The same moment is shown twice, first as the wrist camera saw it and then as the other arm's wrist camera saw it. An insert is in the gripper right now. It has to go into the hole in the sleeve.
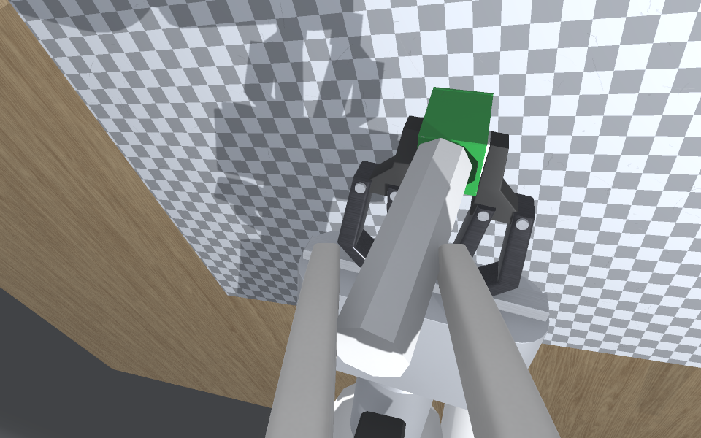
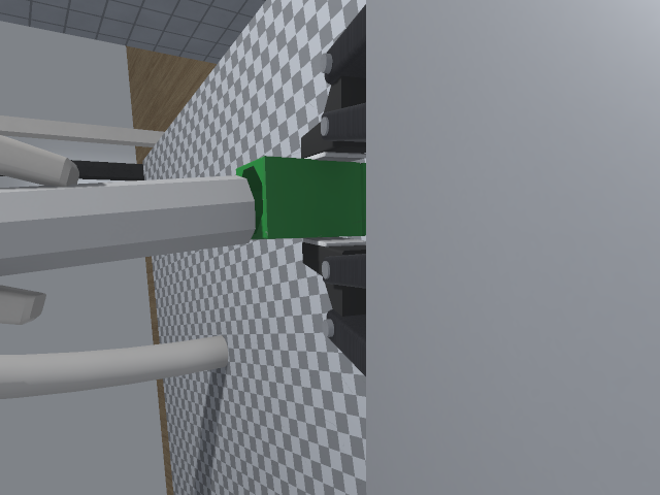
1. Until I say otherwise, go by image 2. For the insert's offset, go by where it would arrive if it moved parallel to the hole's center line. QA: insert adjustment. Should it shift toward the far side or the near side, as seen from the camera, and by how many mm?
Near side, 2.2 mm
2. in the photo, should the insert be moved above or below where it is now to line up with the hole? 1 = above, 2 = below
1
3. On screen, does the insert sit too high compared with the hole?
No
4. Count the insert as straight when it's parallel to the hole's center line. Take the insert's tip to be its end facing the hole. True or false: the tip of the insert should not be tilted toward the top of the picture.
True
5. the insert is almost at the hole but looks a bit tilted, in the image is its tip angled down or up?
its tip is angled up.
